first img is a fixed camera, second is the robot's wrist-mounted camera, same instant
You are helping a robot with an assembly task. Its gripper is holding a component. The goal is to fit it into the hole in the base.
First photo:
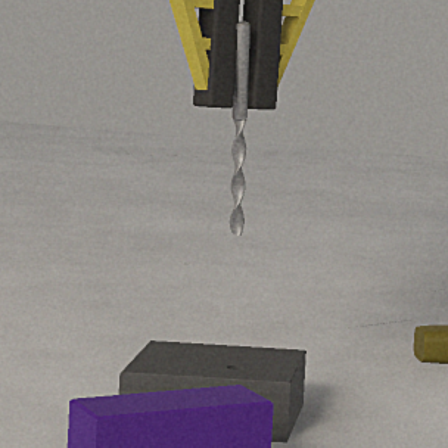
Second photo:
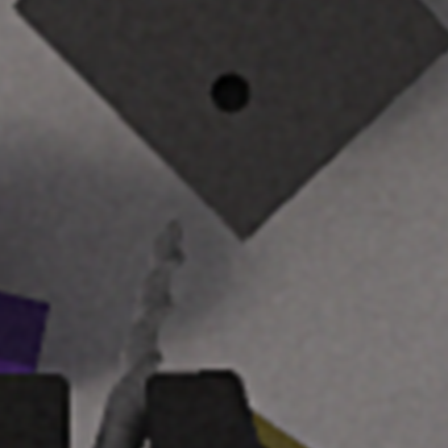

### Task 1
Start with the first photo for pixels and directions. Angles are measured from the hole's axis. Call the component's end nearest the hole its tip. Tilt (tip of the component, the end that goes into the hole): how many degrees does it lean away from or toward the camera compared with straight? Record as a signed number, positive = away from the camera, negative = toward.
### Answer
10°
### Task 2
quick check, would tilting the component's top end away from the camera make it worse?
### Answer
no
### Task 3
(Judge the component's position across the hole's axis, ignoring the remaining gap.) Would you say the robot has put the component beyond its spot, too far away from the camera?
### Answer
No
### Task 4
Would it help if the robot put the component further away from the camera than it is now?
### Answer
Yes
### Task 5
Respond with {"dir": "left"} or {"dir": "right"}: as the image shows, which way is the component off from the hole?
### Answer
{"dir": "left"}
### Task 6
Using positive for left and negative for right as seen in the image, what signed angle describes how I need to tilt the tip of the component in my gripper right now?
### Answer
2°
